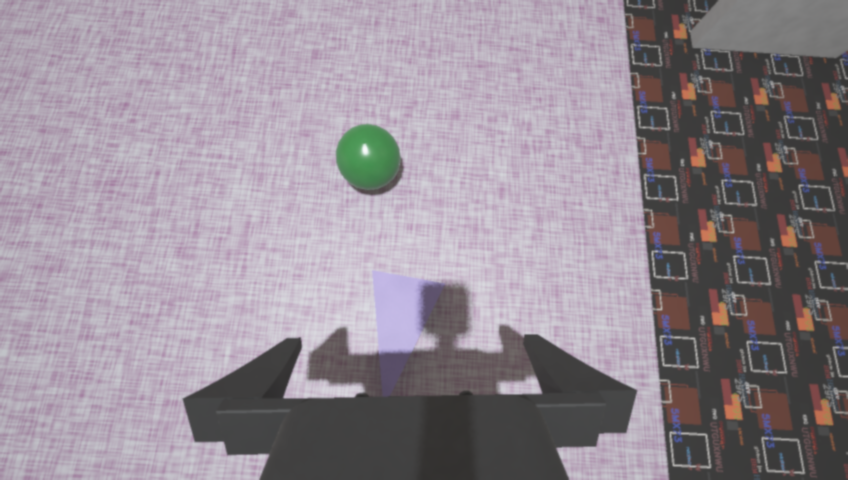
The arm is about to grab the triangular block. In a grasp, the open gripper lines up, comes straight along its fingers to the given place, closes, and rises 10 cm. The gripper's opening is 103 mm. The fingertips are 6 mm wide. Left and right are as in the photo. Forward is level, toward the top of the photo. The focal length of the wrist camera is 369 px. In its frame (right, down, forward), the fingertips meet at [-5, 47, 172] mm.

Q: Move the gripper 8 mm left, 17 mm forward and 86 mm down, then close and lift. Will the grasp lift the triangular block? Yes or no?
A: Yes

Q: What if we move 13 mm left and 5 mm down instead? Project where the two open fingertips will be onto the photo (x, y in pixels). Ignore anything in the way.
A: [277, 341] and [493, 338]

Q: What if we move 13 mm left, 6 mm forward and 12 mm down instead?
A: [283, 328] and [490, 326]

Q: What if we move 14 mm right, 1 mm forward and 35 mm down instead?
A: [345, 339] and [529, 336]

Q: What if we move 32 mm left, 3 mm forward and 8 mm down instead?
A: [238, 336] and [452, 333]

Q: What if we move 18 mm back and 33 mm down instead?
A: [318, 374] and [509, 371]

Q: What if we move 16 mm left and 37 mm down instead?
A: [293, 340] and [477, 338]

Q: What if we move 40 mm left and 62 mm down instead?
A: [265, 340] and [431, 338]

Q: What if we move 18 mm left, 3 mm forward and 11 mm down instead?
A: [271, 335] and [481, 332]
